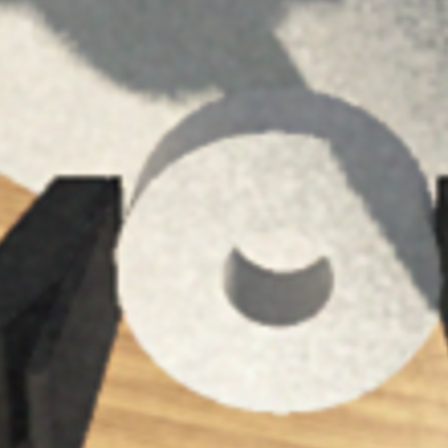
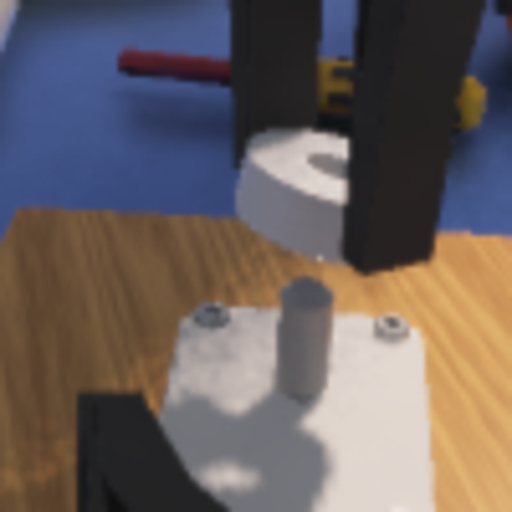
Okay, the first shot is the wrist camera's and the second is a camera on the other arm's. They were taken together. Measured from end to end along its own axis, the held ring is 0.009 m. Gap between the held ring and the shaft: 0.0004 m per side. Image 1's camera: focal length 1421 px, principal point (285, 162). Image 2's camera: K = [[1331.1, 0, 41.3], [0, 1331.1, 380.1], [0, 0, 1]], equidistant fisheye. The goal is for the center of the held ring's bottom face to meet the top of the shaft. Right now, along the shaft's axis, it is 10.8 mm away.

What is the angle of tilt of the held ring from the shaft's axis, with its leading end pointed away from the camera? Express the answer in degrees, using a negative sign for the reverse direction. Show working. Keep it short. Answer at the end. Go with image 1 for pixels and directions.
If it were straight, the held ring would be seen about 18° from end-on
It's seen about 29° from end-on
Its rear end leans 29 - 18 = 11° further from the camera, so its leading end points nearer to the camera
=> -11
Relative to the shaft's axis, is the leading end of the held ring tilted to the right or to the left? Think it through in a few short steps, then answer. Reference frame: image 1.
Leading end at (282, 225)
10 mm back along its center line: (277, 283)
If it were straight, that would be at (283, 261)
The difference has a component of 6.1 px to the left
At about 12.03 px/mm, that's 6.1 / 12.03 = 0.5 mm
Its rear end leans asin(0.5 / 10) = 3° that way, so its leading end points to the right
=> Right
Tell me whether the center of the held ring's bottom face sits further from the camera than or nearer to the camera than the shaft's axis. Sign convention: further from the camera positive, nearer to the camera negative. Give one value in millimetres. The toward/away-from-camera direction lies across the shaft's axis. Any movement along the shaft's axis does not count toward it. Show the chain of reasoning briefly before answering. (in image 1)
Image 1: leading end at (282, 225), shaft at (292, 179)
Image 2: leading end at (322, 224), shaft at (307, 285)
Let g be the gap along the axis, d the offset away from image 1's camera, and s the offset to the right in image 1
s ≈ -1.0 mm
In image 1 it looks 4.1 mm out along the axis: 0.27 g + 0.96 d + 0.01 s = 4.1
In image 2 it looks 9.3 mm out along the axis: 0.87 g + 0.26 d + 0.41 s = 9.3
Solving: g = 10.8 mm, d = 1.2 mm
=> +1.2
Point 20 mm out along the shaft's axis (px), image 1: (295, 244)
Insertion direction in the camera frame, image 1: [0.00, -0.26, 0.97]
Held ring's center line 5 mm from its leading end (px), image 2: (330, 194)
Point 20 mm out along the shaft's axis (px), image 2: (314, 166)
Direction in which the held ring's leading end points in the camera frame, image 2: [-0.16, 0.84, 0.52]
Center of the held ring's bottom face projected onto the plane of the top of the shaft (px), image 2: (318, 287)
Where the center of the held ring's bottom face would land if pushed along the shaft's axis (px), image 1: (282, 191)
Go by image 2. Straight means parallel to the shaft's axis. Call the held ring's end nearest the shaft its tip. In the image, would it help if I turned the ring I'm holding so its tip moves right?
Yes
